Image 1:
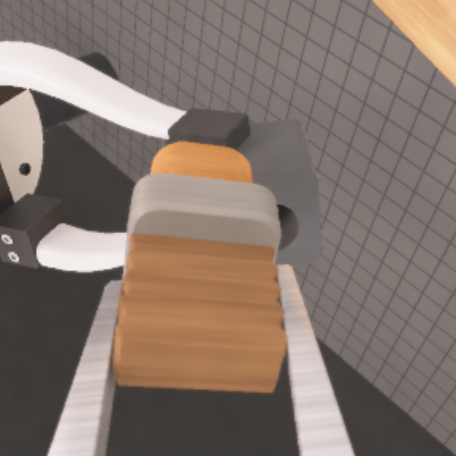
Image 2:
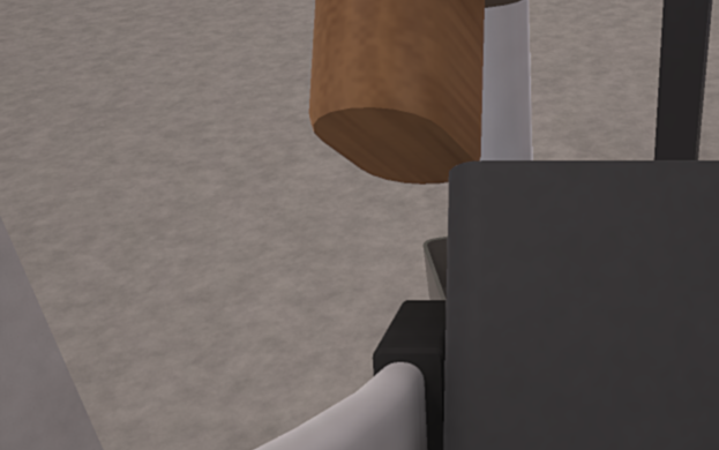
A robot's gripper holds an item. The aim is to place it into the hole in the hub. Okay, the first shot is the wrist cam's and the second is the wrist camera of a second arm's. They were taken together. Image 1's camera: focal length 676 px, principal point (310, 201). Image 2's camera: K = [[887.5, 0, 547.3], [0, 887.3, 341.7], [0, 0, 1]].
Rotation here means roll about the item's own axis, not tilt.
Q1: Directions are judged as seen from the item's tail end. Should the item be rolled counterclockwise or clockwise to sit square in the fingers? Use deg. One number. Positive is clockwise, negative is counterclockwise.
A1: -13

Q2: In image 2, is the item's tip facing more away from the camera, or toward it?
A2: toward

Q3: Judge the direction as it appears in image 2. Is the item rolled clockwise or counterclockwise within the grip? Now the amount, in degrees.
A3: counterclockwise, 13°

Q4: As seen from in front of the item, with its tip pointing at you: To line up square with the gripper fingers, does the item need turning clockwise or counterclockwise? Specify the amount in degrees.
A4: clockwise, 13°

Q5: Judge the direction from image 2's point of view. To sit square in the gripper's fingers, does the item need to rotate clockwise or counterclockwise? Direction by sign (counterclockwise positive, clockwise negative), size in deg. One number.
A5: -13
